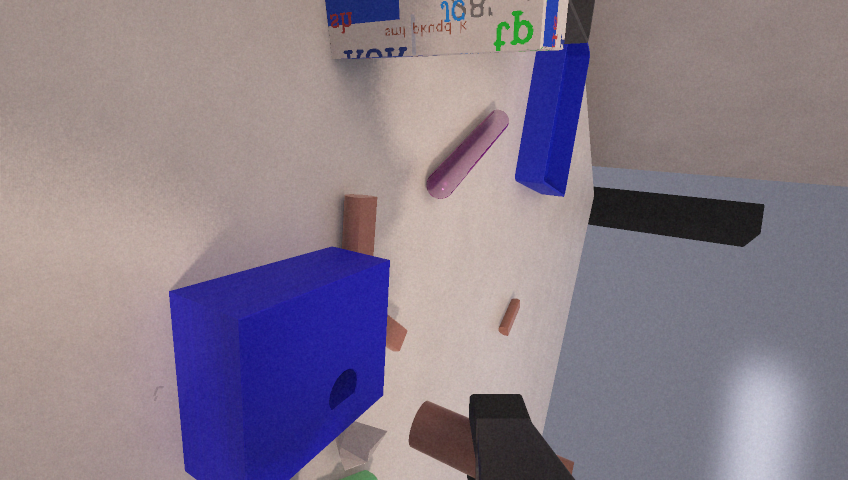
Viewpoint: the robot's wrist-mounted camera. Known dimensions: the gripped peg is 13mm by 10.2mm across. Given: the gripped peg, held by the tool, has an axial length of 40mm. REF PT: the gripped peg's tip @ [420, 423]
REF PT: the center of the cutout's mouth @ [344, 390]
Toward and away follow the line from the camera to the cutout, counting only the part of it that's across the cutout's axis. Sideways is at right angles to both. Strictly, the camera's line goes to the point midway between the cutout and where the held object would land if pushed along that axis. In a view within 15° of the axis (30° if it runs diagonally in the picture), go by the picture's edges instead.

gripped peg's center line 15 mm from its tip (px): [469, 446]
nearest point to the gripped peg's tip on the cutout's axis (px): [424, 426]
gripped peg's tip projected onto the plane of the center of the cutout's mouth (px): [338, 387]
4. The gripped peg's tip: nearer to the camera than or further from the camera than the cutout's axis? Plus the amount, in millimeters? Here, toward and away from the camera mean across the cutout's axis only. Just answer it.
nearer, 3.9 mm
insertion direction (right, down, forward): [-0.87, -0.17, 0.46]
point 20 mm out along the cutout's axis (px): [395, 413]
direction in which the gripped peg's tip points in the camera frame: [-0.88, -0.19, 0.44]
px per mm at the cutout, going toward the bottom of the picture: 3.3
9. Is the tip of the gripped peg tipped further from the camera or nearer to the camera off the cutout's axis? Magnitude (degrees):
nearer, 2°
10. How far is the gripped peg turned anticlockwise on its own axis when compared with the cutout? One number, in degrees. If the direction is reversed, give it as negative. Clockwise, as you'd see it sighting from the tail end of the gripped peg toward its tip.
3
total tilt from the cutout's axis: 2°
